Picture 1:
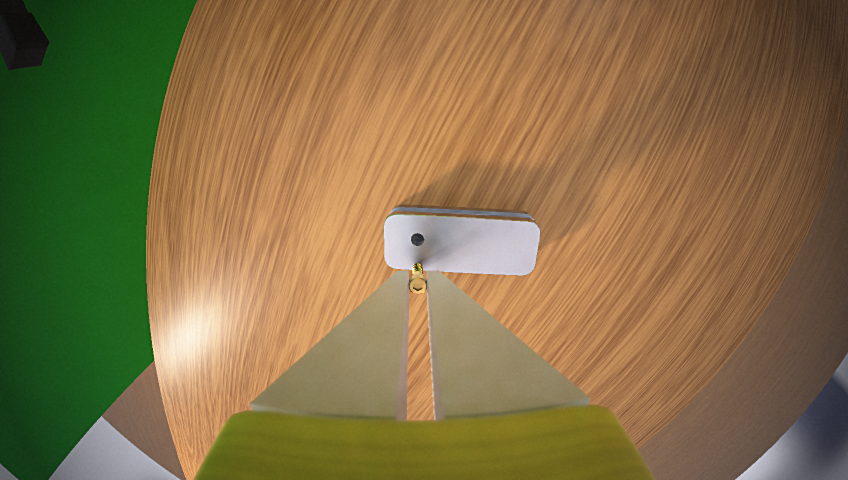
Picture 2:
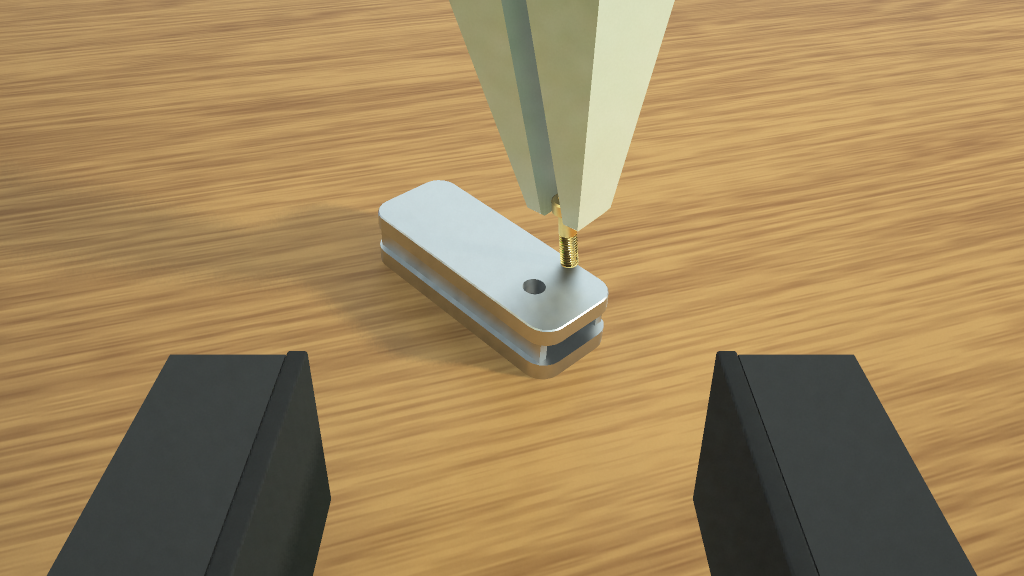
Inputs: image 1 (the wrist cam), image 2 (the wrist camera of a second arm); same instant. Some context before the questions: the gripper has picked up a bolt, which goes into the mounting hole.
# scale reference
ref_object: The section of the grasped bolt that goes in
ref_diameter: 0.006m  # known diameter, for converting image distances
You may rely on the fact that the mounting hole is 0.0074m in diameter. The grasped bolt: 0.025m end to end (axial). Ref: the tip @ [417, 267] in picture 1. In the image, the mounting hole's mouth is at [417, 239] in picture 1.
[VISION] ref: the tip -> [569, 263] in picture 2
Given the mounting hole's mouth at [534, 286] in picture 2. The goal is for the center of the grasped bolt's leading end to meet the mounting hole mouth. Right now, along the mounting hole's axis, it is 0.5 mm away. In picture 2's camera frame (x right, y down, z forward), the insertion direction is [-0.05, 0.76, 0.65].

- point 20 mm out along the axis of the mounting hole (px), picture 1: [413, 254]
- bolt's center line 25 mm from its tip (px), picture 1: [417, 286]
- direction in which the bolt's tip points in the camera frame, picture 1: [-0.02, -0.29, 0.96]
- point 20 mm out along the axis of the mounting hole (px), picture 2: [538, 236]
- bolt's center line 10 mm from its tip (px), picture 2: [568, 238]
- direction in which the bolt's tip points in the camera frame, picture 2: [0.08, 0.77, 0.63]
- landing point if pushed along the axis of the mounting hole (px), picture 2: [569, 264]
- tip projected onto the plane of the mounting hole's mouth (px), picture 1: [417, 267]
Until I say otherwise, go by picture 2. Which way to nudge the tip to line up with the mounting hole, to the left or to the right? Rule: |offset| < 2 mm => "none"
left
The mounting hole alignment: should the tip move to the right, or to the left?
left
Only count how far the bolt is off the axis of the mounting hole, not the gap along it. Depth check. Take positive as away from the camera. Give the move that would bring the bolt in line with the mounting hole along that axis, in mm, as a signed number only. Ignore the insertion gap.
-13
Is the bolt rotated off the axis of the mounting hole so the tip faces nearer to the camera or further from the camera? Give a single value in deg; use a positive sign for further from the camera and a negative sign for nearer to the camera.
-1
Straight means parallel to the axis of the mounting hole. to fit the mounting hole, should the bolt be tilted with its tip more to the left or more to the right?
left
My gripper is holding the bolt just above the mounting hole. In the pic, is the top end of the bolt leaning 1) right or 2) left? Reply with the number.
2
